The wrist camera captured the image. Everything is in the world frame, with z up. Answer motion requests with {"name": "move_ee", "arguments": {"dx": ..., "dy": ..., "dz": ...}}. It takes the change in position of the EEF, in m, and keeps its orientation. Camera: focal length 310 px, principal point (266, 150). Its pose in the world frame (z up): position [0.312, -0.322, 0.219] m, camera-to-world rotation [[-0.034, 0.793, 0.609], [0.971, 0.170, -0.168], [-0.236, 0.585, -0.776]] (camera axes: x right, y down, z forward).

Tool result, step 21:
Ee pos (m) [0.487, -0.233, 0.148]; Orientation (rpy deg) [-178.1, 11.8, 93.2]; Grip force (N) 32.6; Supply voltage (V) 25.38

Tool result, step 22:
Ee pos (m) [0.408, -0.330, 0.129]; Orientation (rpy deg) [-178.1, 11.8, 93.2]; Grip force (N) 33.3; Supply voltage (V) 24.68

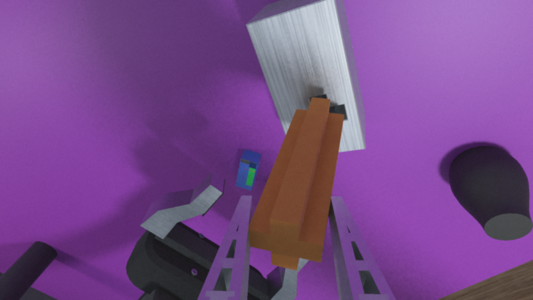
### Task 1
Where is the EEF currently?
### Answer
[0.408, -0.330, 0.129]

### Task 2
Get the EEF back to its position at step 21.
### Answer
{"name": "move_ee", "arguments": {"dx": 0.079, "dy": 0.097, "dz": 0.019}}

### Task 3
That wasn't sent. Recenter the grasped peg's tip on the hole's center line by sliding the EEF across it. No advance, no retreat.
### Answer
{"name": "move_ee", "arguments": {"dx": 0.004, "dy": 0.002, "dz": 0.000}}
